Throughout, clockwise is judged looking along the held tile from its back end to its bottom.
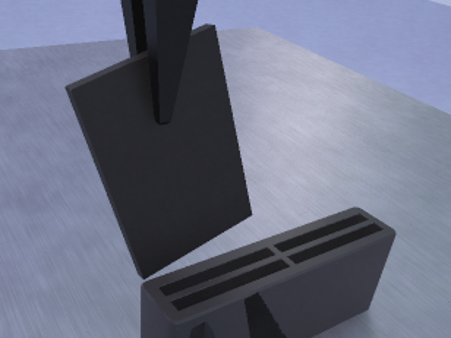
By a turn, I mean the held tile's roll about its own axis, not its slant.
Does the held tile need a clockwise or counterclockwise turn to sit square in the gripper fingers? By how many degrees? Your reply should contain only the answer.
clockwise, 1 deg
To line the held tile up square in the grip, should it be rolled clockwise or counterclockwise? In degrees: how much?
clockwise, 1 deg
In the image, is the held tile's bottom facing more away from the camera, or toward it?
away
